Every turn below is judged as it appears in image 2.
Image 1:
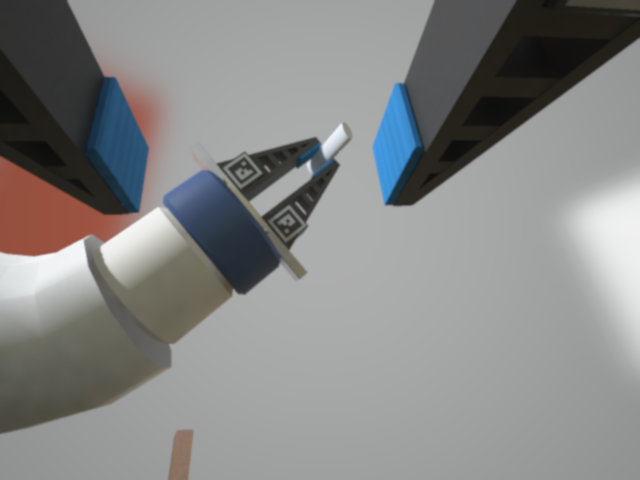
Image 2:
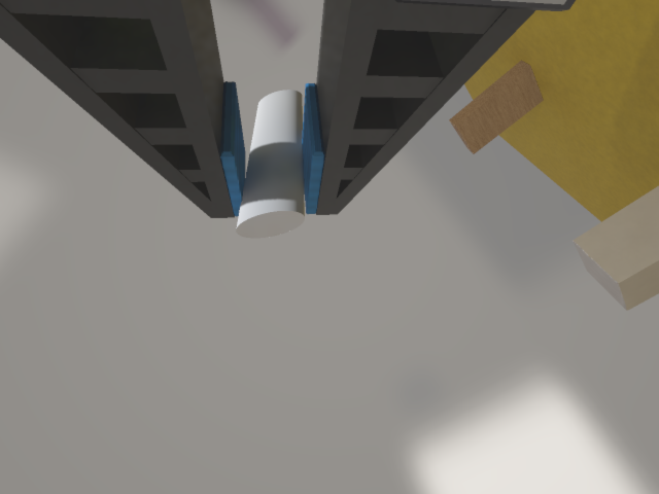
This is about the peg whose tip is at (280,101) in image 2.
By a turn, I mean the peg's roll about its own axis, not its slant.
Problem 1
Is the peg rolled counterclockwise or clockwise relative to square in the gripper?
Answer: Counterclockwise
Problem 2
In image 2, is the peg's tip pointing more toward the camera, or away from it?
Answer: Away
